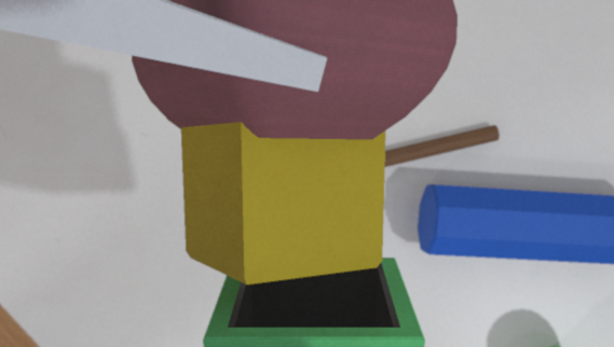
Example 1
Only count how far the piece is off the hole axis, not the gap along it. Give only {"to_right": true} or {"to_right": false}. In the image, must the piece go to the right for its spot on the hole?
{"to_right": true}
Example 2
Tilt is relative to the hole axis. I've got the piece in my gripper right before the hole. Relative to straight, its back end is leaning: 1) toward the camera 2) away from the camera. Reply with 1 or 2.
2
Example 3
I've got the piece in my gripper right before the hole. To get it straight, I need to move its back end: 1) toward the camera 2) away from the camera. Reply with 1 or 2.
1
